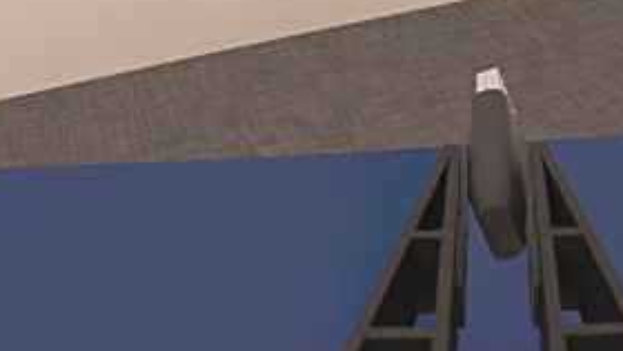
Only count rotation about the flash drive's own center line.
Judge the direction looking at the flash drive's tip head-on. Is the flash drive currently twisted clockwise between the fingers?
Yes
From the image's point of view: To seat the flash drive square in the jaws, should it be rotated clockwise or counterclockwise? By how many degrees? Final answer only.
18° clockwise
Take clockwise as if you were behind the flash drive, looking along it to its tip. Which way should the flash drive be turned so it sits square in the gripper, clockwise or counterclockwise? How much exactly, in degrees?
18° clockwise
